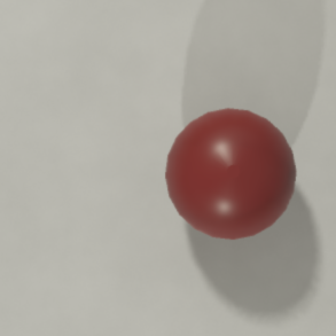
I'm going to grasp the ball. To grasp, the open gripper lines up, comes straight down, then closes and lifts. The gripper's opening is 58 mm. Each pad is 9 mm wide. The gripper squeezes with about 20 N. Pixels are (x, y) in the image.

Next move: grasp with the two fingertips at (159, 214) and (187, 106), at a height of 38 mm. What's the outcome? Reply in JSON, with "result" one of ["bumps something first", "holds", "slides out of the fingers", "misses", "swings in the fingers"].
{"result": "slides out of the fingers"}
